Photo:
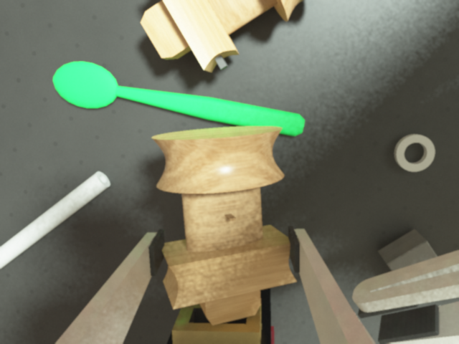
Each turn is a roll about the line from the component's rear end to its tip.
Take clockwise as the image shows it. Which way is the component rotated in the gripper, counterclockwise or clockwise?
Counterclockwise
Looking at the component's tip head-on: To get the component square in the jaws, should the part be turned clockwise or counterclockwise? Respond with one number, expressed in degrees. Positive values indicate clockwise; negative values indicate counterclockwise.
-19.3
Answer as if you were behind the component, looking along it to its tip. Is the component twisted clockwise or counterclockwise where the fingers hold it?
Counterclockwise
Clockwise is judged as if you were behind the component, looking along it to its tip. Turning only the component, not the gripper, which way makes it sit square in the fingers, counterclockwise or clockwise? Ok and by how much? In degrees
Clockwise, 19.3°
